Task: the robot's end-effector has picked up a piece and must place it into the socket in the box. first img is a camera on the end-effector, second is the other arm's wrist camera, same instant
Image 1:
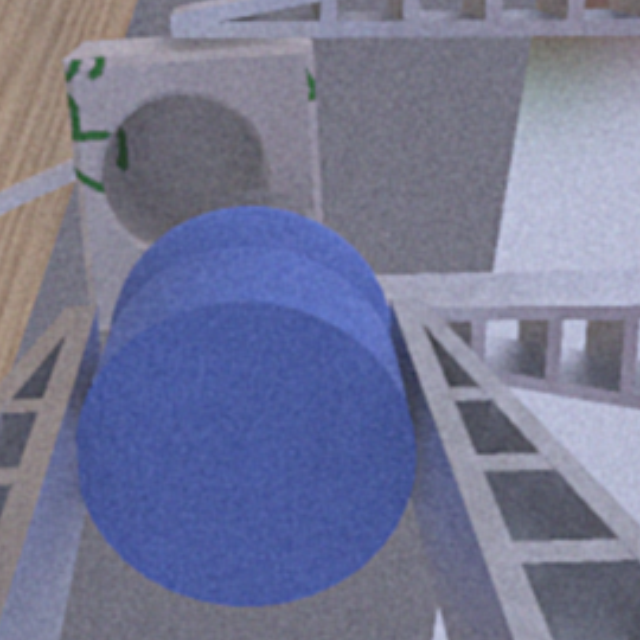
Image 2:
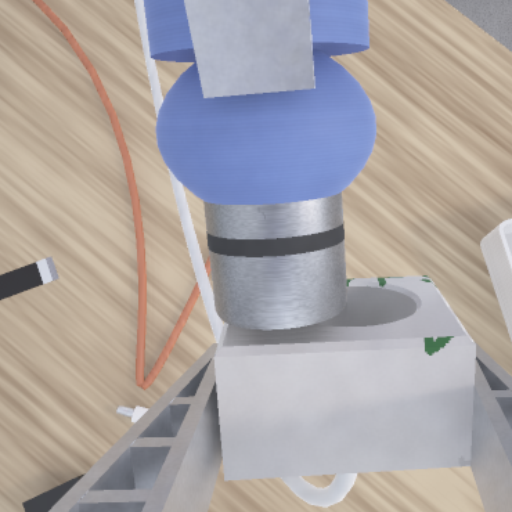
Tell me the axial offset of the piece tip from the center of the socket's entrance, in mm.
3.1

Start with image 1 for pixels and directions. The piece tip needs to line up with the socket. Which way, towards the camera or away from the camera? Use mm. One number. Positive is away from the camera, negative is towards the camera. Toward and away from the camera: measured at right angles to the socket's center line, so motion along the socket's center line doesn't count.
-13.4

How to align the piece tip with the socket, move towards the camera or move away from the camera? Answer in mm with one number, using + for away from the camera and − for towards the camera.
-13.4

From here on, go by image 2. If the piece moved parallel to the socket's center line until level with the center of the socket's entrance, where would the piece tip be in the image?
(283, 323)

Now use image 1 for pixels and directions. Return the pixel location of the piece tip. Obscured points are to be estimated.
(256, 261)

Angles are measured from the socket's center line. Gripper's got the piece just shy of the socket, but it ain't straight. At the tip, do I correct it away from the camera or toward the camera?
Away

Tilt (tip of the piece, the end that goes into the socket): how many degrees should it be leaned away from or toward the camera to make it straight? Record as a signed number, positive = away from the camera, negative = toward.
2.0°

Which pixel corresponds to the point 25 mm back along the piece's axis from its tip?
(252, 319)

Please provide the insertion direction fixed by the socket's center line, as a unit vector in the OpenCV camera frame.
[-0.02, -0.25, 0.97]

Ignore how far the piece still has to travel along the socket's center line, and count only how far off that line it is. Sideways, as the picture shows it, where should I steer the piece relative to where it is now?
Further left

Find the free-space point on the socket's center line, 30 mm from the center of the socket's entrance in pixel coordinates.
(174, 226)

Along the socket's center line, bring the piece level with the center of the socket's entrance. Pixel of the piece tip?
(255, 256)

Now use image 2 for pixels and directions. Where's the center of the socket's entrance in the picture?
(353, 301)

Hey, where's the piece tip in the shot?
(282, 308)

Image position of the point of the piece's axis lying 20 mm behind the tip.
(274, 207)

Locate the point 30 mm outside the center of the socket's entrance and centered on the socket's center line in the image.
(350, 162)

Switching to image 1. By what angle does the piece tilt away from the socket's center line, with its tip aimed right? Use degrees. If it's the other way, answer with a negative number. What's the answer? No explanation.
2.0

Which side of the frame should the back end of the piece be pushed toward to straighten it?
Right

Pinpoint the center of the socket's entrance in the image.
(183, 177)

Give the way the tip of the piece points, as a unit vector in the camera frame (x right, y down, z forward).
[0.01, -0.28, 0.96]

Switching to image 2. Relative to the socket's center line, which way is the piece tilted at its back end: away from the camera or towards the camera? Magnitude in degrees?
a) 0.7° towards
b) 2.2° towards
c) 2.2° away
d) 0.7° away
c

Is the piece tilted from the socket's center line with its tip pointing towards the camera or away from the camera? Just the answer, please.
Towards
